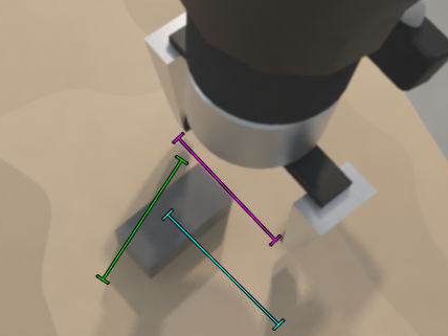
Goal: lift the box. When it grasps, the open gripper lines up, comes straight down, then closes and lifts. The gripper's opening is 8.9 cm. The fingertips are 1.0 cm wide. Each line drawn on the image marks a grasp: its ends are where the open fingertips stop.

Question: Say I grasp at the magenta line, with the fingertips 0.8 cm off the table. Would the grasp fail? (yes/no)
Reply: yes
